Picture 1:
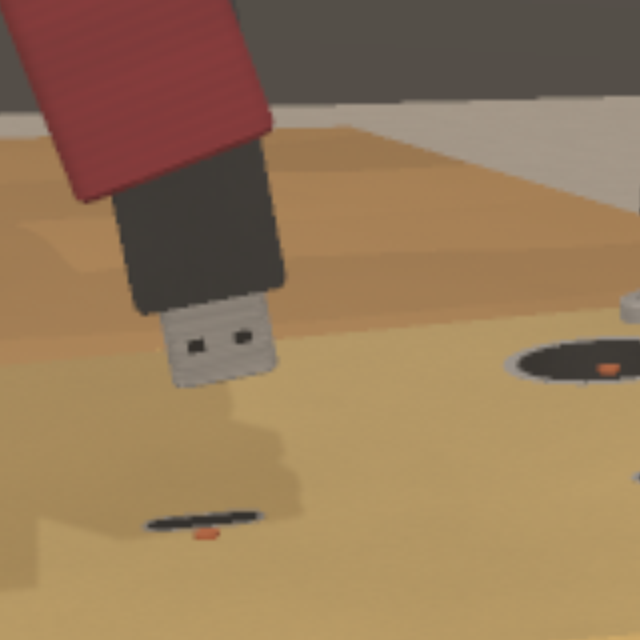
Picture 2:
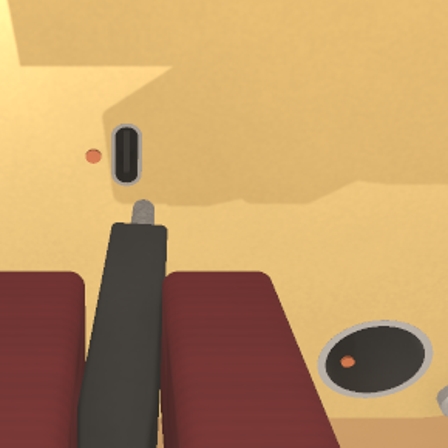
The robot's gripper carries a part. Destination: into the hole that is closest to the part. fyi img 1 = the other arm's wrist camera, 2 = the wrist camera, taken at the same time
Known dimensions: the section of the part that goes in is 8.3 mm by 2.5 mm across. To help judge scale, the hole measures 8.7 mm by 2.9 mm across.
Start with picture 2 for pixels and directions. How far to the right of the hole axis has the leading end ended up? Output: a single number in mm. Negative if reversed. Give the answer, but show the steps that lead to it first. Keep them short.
Leading end at (143, 228), hole at (126, 155)
Gap along the axis ≈ 10.9 mm
Pushed straight in, it lands at (141, 173)
Its miss has a component of 14.4 px to the right
Scale that way ≈ 7.71 px/mm
Offset = 14.4 / 7.71 = 1.9 mm
So: 1.9

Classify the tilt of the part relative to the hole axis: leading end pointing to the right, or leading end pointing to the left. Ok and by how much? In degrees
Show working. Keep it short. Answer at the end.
Leading end at (143, 228)
20 mm back along its center line: (128, 357)
If it were straight, that would be at (149, 375)
The difference has a component of 20.0 px to the left
At about 11.0 px/mm, that's 20.0 / 11.0 = 1.8 mm
Its rear end leans asin(1.8 / 20) = 5° that way, so its leading end points to the right
So: 5° right

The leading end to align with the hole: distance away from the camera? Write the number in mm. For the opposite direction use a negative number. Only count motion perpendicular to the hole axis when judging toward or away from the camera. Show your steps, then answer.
Picture 2: leading end at (143, 228), hole at (126, 155)
Picture 1: leading end at (226, 376), hole at (203, 521)
Let g be the gap along the axis, d the offset away from picture 2's camera, and s the offset to the right in picture 2
s ≈ 1.9 mm
In picture 2 it looks 8.5 mm out along the axis: 0.57 g + 0.82 d - 0.01 s = 8.5
In picture 1 it looks 11.0 mm out along the axis: 0.96 g + 0.02 d + 0.29 s = 11.0
Solving: g = 10.8 mm, d = 2.9 mm
So: -2.9

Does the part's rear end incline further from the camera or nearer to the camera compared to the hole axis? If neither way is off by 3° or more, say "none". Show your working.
If it were straight, the part would be seen about 41° from end-on
It's seen about 35° from end-on
Its rear end leans 41 - 35 = 6° nearer to the camera, so its leading end points further from the camera
So: Nearer

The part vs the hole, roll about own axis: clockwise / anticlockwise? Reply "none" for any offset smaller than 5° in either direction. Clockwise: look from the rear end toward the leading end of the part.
none
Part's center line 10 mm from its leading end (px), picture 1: (202, 254)
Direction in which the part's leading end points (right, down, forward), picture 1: [0.18, 0.90, 0.40]
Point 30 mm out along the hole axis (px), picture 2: (127, 346)
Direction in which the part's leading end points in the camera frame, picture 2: [0.09, -0.38, 0.92]
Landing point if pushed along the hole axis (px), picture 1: (237, 510)

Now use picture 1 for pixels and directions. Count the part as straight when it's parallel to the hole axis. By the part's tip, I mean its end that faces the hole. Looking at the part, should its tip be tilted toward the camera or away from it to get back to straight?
toward

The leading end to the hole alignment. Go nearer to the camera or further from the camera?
Nearer

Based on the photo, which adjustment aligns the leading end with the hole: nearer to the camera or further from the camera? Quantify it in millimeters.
2.0 mm nearer
